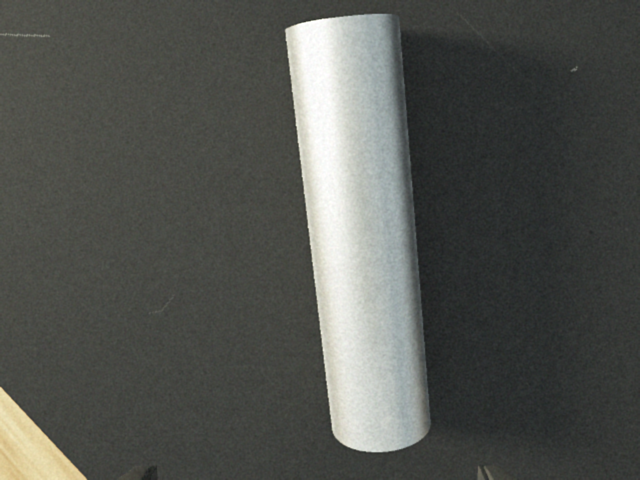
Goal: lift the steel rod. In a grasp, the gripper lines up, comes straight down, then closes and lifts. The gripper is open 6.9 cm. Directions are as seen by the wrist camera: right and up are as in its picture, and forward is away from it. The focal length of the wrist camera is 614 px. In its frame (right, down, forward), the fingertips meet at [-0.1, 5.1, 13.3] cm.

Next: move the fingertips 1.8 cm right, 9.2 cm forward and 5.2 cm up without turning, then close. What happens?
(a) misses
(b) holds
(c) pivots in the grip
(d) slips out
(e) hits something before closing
b
